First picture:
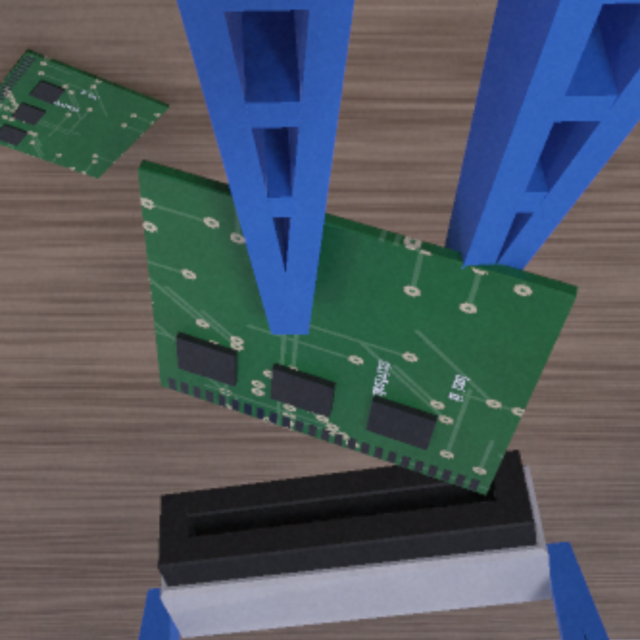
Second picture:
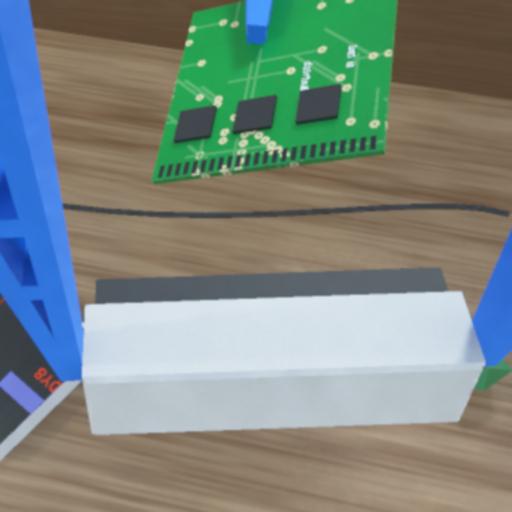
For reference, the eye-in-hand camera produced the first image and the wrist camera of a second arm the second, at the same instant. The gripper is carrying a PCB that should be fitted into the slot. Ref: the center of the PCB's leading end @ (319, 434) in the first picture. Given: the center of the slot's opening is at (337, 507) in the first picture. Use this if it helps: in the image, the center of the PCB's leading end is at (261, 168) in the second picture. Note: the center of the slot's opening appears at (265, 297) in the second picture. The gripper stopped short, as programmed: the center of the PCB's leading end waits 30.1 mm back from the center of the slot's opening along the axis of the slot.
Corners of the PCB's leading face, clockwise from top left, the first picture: (168, 378), (484, 484), (481, 494), (164, 387)
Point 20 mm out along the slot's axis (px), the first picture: (317, 441)
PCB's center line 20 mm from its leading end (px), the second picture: (273, 97)
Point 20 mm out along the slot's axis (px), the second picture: (255, 223)
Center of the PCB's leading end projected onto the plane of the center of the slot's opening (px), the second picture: (277, 276)
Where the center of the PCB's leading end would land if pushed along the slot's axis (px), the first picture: (351, 537)

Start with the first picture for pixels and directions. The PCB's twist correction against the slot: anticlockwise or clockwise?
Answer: The twist correction is anticlockwise.

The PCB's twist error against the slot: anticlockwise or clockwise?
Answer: The twist error is clockwise.

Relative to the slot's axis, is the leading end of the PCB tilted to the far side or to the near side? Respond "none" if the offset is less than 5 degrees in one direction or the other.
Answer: Far side

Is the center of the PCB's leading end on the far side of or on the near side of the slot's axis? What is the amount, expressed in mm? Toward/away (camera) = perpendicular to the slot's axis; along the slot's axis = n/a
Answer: 6 mm to the near side

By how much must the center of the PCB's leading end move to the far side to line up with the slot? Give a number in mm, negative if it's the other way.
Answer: 6

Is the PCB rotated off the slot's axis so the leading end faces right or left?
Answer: Left

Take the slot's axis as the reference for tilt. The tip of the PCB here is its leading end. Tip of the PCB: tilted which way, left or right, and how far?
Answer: 10° to the left

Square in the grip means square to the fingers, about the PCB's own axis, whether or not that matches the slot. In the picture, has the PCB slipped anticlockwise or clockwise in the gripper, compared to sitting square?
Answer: clockwise

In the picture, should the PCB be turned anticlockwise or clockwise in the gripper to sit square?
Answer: anticlockwise
